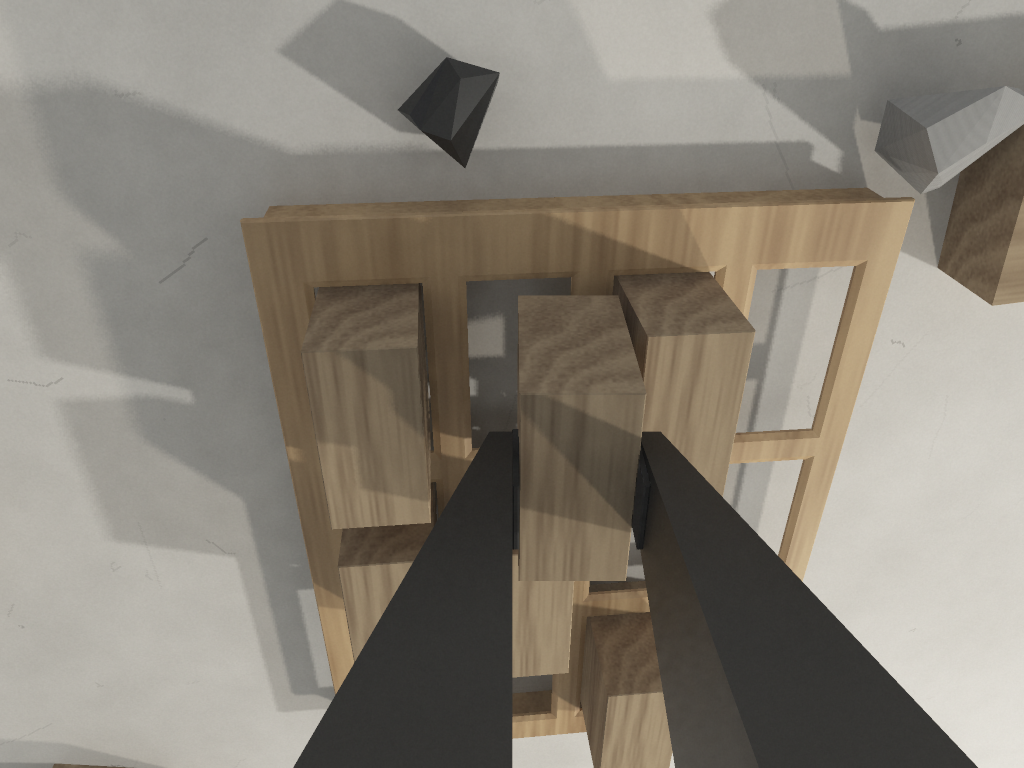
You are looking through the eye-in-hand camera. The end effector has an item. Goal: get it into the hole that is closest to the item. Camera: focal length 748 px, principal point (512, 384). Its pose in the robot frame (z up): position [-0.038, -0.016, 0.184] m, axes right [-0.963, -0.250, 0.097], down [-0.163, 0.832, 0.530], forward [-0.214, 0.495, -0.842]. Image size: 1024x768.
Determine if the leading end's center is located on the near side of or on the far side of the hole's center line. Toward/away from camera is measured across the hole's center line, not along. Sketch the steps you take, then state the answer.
Leading end at (564, 383), hole at (519, 371)
Gap along the axis ≈ 5.6 mm
Pushed straight in, it lands at (561, 372)
Its miss has a component of 10.9 px to the far side
Scale that way ≈ 3.19 px/mm
Offset = 10.9 / 3.19 = 3.4 mm
=> far side
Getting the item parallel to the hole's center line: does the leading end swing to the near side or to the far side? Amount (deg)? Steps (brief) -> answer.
If it were straight, the item would be seen about 34° from end-on
It's seen about 31° from end-on
Its tail end leans 34 - 31 = 3° to the near side, so its leading end points to the far side
=> 3° to the near side
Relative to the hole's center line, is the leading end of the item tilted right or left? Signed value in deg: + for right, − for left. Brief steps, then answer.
Leading end at (564, 383)
30 mm back along its center line: (572, 452)
If it were straight, that would be at (584, 453)
The difference has a component of 12.1 px left
At about 4.44 px/mm, that's 12.1 / 4.44 = 2.7 mm
Its tail end leans asin(2.7 / 30) = 5° that way, so its leading end points right
=> 5
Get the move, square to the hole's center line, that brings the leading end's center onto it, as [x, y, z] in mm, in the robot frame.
[11.1, 1.9, 0.0]
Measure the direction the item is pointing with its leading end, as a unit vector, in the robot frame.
[-0.10, -0.01, -1.00]
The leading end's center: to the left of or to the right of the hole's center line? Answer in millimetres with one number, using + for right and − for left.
10.7
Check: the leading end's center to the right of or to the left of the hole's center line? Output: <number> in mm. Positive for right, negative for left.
10.7
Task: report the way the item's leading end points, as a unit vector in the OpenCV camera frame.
[0.00, -0.52, 0.86]
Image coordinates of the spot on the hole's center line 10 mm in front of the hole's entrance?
(523, 391)
